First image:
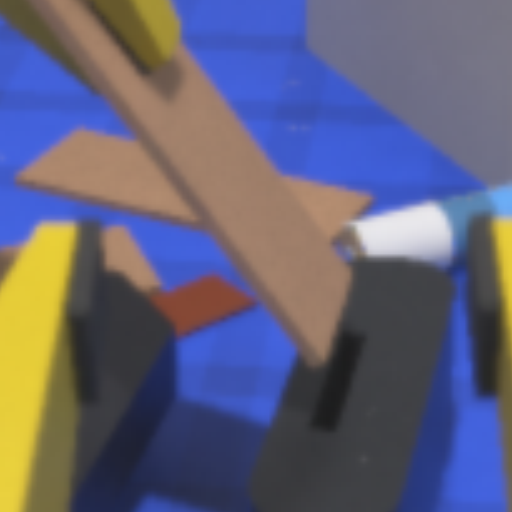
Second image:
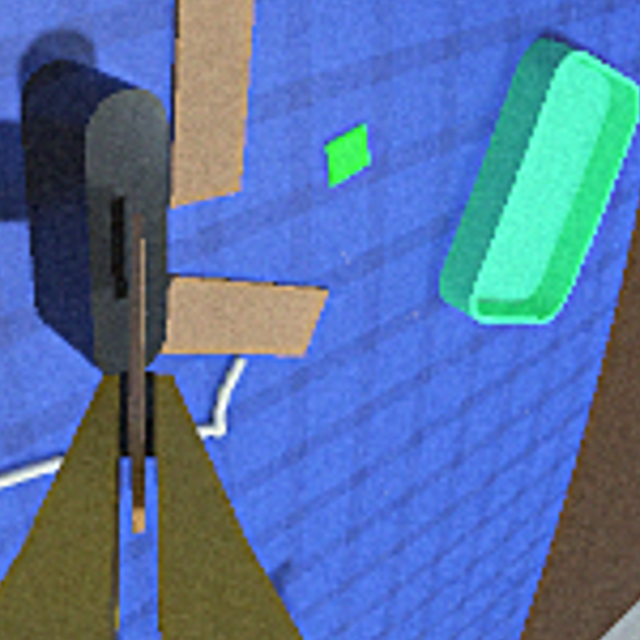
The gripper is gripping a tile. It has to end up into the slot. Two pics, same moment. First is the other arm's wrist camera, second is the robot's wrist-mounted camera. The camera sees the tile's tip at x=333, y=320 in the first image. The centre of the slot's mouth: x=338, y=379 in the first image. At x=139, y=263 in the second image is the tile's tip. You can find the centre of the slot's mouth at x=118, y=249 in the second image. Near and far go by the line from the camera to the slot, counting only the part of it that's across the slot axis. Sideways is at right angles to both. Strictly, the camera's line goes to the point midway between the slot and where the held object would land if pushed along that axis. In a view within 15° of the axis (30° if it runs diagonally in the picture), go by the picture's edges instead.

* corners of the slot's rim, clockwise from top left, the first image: x=341, y=331, x=367, y=334, x=335, y=431, x=307, y=428
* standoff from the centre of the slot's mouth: 0.0110 m
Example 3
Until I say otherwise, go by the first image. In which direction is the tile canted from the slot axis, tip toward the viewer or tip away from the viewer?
toward
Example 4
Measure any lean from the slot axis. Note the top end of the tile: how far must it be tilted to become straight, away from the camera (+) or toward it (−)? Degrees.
-6°
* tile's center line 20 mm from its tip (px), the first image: x=264, y=228
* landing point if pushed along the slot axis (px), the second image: x=114, y=247
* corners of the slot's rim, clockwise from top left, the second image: x=109, y=199, x=124, y=195, x=127, y=297, x=112, y=302
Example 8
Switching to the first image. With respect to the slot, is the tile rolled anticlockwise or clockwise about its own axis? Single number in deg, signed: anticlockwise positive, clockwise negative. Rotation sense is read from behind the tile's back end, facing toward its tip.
1
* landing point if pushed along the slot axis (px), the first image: x=333, y=375
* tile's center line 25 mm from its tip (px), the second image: x=138, y=318
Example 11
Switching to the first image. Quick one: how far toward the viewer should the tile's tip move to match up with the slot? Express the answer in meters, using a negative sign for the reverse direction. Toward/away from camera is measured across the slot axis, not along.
0.0013
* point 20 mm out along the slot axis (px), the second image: x=164, y=280
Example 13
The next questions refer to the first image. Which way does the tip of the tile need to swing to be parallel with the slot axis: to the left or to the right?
left
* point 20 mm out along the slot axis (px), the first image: x=339, y=277
